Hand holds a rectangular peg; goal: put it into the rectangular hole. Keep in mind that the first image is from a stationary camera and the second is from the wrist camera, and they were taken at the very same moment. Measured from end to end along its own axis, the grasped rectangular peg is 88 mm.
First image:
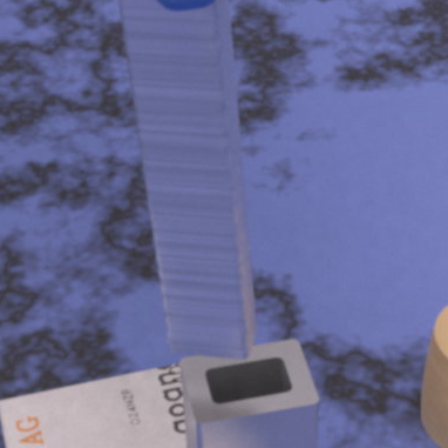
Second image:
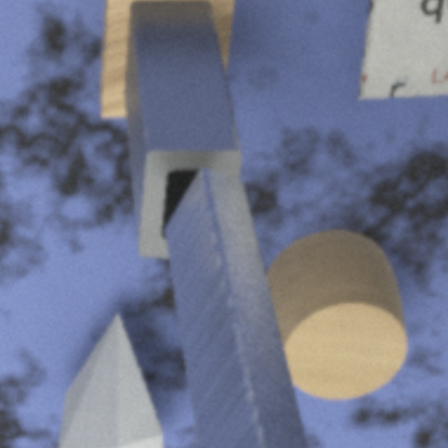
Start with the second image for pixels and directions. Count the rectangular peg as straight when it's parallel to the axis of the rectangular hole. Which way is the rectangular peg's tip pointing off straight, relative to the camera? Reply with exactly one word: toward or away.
away
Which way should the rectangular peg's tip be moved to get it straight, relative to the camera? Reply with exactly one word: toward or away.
toward
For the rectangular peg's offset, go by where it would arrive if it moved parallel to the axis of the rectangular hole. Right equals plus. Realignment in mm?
-2.1 mm
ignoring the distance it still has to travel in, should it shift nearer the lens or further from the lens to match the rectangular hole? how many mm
further from the lens, 4.7 mm
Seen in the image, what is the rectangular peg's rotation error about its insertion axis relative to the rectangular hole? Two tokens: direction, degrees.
clockwise 23.7
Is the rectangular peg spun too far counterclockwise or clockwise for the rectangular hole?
Clockwise
